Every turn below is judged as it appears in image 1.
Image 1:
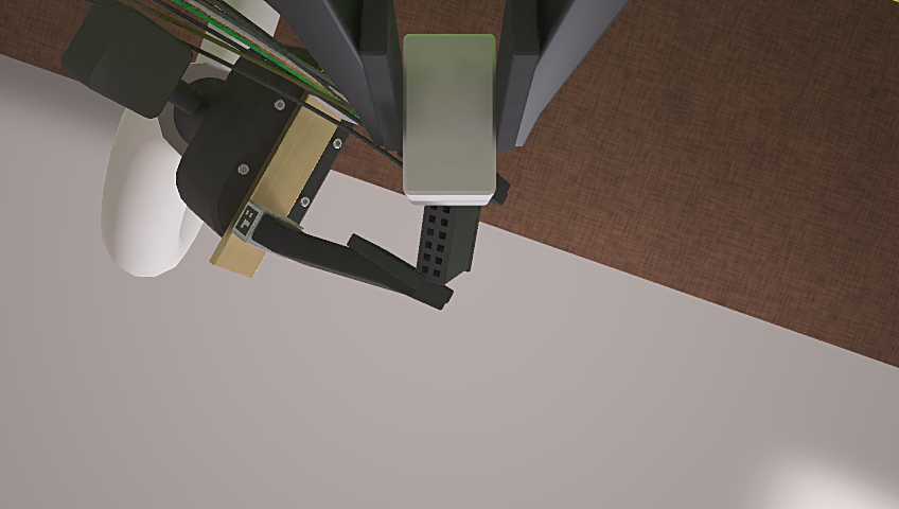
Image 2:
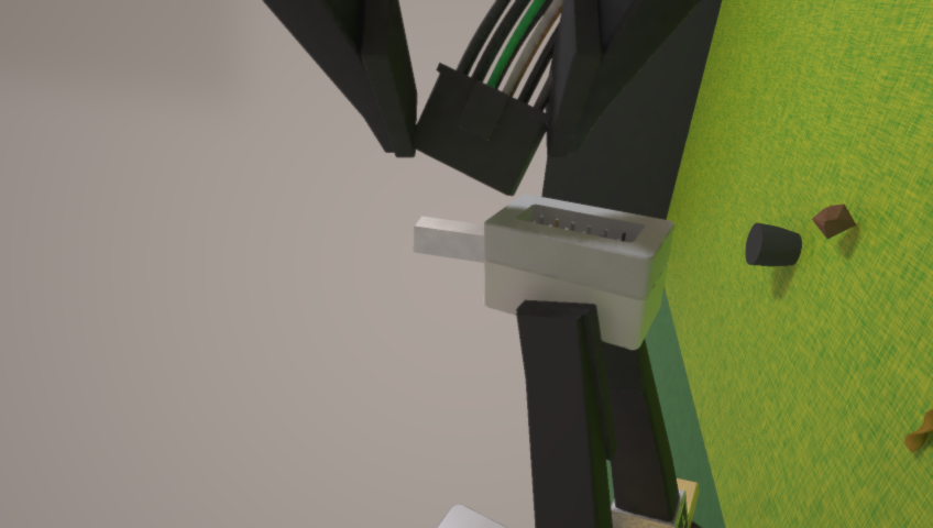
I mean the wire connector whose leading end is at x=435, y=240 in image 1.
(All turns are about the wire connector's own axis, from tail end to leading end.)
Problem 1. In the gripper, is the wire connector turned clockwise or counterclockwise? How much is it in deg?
Counterclockwise, 12°
